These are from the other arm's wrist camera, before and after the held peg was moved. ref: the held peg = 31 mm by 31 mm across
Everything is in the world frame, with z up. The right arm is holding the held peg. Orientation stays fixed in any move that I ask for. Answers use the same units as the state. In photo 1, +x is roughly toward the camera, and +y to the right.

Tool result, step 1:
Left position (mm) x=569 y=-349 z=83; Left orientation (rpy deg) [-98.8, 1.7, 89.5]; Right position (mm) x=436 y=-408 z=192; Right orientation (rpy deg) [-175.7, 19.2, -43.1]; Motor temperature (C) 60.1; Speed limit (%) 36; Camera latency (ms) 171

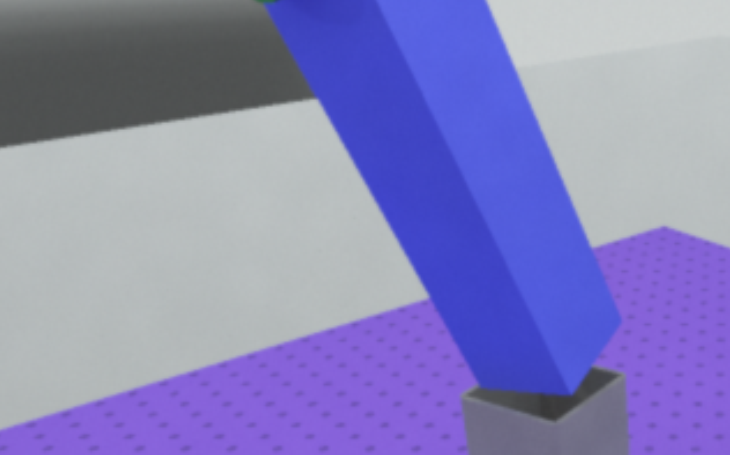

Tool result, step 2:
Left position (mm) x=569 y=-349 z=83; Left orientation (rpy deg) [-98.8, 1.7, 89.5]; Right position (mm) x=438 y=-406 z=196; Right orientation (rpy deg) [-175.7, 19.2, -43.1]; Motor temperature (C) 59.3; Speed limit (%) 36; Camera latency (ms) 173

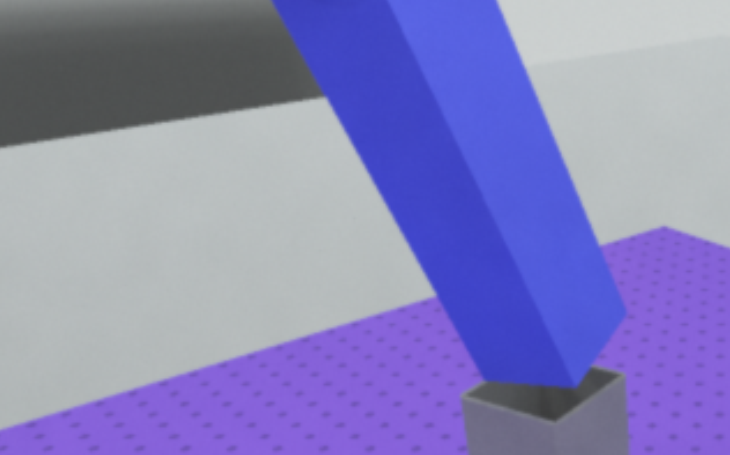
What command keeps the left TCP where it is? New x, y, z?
x=569 y=-349 z=83
